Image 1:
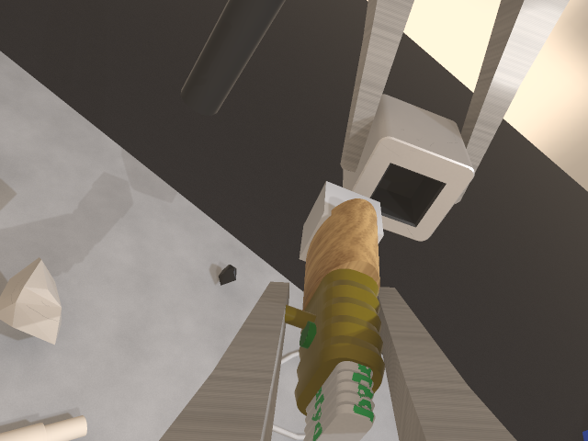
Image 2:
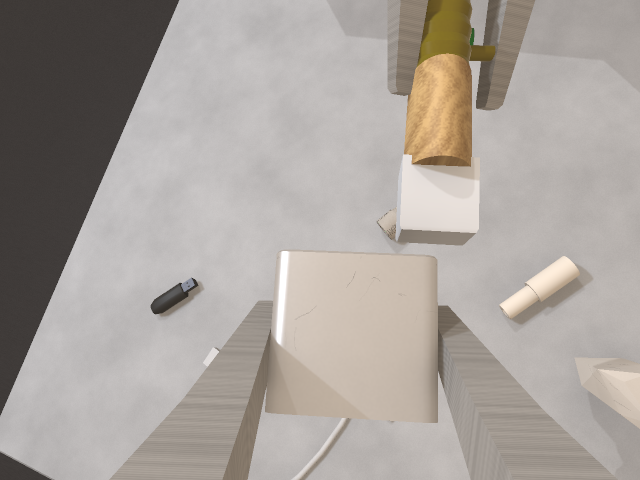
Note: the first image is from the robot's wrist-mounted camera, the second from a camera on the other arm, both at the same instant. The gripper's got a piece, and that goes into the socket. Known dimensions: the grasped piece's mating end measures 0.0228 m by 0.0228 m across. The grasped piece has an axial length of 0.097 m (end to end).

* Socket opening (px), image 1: (403, 196)
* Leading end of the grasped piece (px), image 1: (340, 212)
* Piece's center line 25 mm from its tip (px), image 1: (340, 251)
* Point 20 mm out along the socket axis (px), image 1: (408, 227)
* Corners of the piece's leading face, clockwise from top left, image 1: (327, 181), (377, 201), (353, 241), (305, 223)
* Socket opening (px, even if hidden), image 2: (355, 268)
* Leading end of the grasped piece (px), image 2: (433, 237)
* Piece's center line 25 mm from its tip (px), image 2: (436, 161)
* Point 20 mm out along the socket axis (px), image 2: (358, 203)
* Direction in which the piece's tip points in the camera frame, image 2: [-0.07, 0.98, -0.17]
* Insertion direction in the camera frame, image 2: [-0.05, 0.97, -0.24]
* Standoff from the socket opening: 13 mm
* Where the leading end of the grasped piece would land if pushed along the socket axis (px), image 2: (433, 277)
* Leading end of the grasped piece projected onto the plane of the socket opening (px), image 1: (341, 194)
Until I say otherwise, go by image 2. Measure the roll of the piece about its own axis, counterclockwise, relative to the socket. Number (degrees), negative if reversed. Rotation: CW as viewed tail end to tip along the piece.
-1
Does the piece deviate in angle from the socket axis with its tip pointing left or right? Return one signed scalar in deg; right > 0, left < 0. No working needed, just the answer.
-2
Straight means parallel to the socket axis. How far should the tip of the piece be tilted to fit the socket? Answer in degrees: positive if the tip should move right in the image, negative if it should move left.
+2°
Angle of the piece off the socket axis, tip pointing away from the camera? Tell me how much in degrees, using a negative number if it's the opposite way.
4
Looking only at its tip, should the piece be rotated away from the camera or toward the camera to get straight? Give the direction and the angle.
Toward the camera, 4°
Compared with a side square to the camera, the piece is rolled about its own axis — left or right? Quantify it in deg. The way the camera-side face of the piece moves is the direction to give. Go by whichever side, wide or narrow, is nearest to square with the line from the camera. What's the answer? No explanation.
7 deg right
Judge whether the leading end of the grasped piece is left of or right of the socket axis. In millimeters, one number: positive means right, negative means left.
23
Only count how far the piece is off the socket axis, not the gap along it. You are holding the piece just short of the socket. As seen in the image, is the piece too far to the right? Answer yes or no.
Yes
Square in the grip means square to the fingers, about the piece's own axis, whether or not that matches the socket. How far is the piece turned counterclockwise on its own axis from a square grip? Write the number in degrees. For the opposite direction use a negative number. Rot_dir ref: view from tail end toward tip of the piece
-21
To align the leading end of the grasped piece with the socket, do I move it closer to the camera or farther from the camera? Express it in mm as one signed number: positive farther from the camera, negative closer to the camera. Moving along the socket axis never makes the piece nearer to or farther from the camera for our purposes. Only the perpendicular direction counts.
-11
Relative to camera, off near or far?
Far
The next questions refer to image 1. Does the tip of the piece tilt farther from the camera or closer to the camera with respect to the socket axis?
Farther
